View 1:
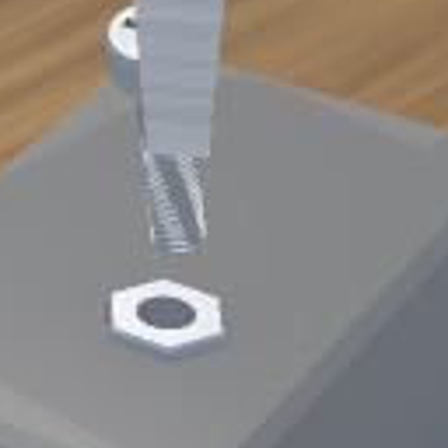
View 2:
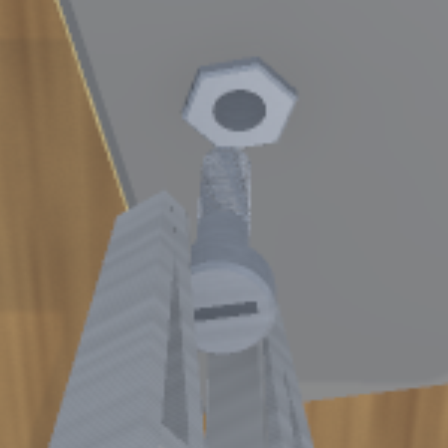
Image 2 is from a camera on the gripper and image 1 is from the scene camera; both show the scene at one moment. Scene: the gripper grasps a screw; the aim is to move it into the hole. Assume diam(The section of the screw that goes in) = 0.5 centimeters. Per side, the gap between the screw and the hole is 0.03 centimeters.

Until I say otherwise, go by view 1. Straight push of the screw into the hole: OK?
No. Swing the screw's rear end 5° right and 11° farther from the camera, pivoting on its tip. Move the screw 1.1 mm left and 1.1 mm farther from the camera. Then push it straight in.
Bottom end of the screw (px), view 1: [178, 238]
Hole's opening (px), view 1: [166, 312]
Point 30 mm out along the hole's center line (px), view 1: [169, 37]
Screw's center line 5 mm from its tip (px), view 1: [174, 198]
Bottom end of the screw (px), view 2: [226, 166]
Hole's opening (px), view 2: [239, 110]
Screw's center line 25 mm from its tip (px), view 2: [219, 310]
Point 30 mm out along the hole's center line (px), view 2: [250, 322]
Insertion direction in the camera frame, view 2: [0.08, -0.58, 0.81]
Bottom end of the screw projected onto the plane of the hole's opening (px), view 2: [224, 109]
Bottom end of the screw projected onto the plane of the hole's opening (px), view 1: [177, 320]
